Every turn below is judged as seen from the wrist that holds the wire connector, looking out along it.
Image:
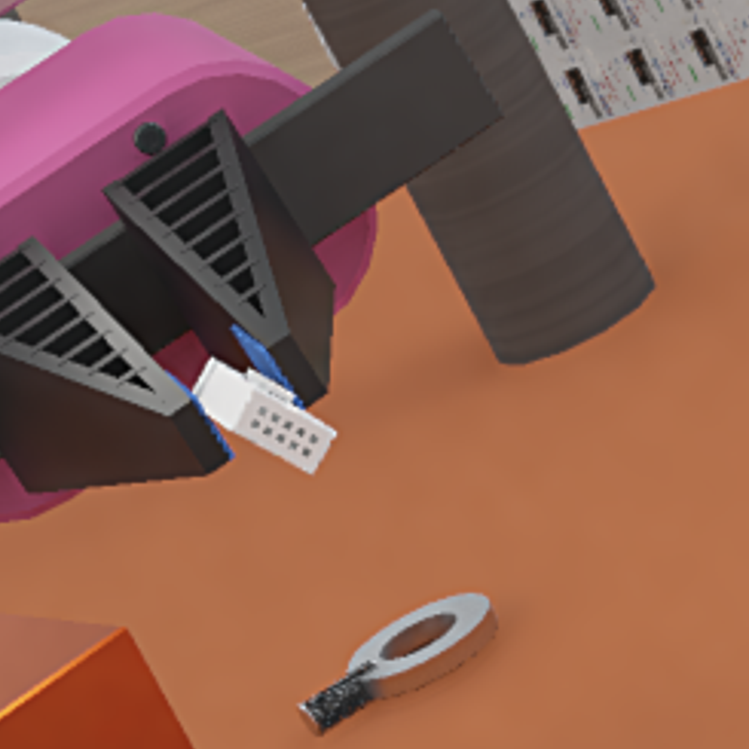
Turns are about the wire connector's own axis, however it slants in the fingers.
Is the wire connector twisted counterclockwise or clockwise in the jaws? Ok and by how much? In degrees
27° clockwise
